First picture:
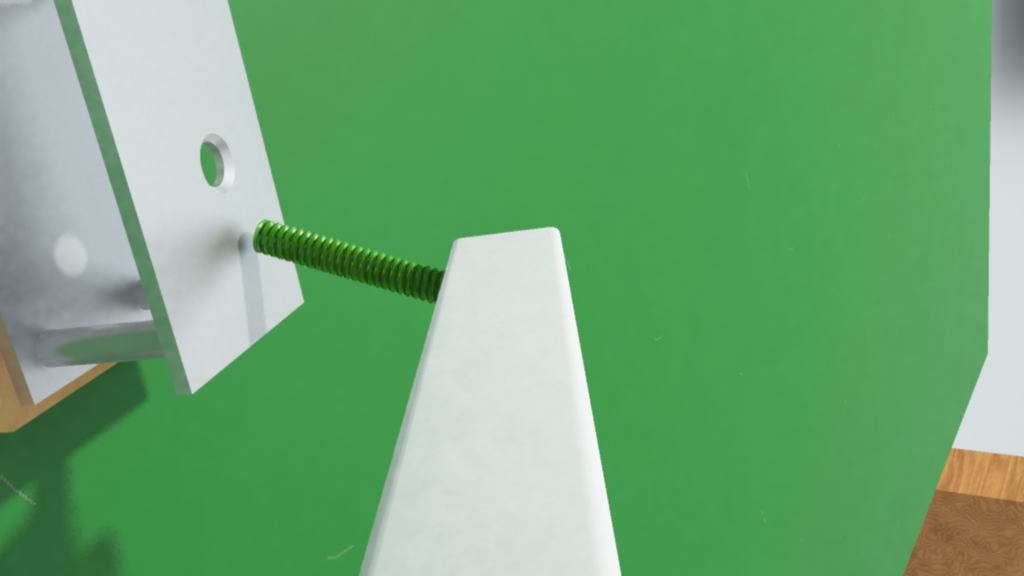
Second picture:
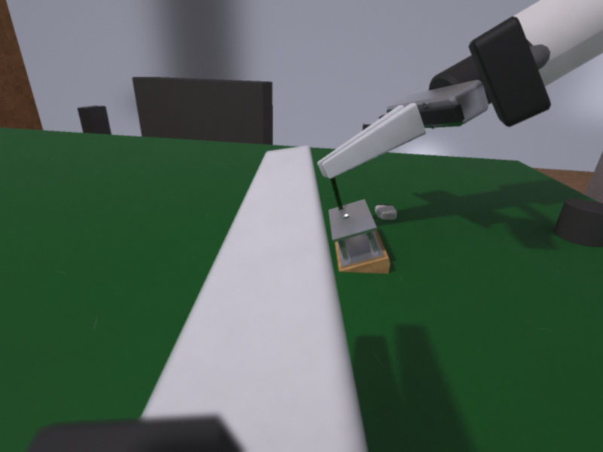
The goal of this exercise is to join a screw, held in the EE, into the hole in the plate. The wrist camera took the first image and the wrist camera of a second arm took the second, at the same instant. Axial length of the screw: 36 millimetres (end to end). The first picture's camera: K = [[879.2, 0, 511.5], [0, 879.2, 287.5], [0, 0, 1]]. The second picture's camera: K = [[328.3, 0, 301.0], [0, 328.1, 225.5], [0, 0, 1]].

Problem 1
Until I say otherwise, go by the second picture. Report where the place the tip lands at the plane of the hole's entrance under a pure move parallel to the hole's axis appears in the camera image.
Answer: (341, 212)

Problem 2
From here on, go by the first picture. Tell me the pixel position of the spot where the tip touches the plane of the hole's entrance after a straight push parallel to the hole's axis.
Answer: (247, 237)

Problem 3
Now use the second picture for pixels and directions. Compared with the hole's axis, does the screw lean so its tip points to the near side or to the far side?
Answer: Near side

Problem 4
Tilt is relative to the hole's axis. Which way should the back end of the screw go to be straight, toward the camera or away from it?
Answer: Toward the camera, by 22°.

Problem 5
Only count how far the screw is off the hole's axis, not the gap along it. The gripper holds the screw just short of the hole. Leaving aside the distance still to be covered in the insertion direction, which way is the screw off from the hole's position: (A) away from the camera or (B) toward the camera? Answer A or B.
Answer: A

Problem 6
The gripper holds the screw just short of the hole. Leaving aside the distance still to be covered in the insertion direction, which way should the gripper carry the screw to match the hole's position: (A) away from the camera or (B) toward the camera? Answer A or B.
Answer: B

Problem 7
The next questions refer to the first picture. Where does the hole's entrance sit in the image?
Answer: (217, 163)

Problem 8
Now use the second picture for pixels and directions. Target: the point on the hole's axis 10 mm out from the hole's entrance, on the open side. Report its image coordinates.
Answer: (342, 205)

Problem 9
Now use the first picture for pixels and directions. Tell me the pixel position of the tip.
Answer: (260, 235)

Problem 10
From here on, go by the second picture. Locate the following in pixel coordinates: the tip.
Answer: (341, 210)

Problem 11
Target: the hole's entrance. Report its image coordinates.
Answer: (345, 216)

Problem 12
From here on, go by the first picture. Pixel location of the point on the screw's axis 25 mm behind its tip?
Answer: (429, 284)

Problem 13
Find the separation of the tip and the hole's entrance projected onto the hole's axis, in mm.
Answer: 2.0 mm

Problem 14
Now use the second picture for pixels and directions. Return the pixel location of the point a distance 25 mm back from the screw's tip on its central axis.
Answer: (333, 180)

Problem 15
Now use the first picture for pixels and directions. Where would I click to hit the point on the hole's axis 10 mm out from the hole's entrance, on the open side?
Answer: (285, 153)
